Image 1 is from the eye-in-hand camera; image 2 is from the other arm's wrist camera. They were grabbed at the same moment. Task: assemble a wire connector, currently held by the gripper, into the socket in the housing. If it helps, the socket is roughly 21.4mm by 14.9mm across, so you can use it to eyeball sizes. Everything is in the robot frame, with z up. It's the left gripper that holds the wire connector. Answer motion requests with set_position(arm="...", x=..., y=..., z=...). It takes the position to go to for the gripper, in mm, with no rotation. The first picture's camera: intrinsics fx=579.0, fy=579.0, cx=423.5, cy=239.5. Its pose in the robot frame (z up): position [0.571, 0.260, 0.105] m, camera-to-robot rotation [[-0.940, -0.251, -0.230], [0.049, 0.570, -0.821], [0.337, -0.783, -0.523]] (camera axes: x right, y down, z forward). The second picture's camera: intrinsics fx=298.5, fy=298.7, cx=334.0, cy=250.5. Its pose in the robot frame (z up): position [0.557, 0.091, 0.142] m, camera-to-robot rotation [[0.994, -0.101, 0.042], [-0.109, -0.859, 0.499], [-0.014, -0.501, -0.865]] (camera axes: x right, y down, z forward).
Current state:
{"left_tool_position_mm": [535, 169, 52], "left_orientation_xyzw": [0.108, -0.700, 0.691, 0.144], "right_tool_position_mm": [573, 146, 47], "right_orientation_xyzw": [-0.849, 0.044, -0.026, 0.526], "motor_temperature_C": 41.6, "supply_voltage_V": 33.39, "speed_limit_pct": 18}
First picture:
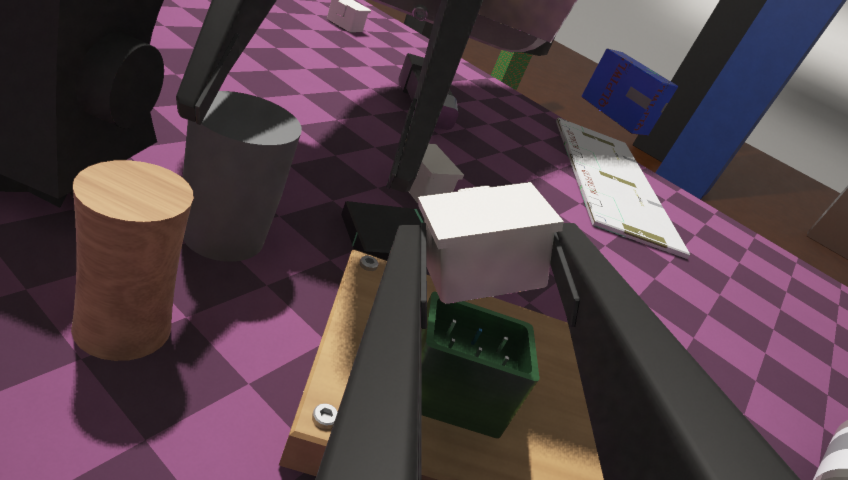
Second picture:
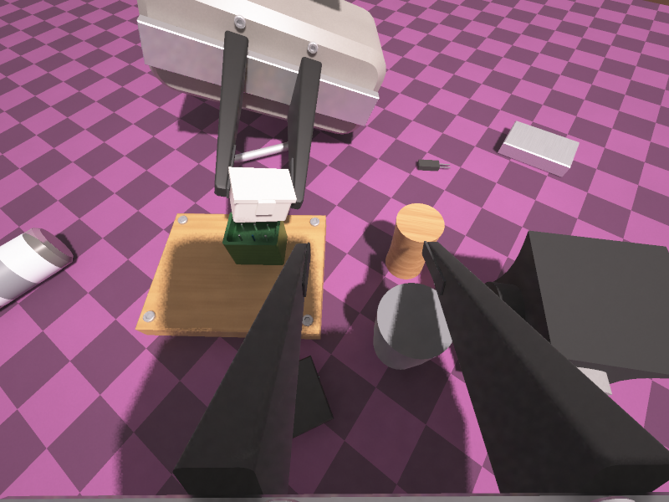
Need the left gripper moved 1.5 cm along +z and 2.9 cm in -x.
set_position(arm="left", x=506, y=169, z=67)

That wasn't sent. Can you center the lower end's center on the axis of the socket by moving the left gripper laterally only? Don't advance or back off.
set_position(arm="left", x=529, y=169, z=52)
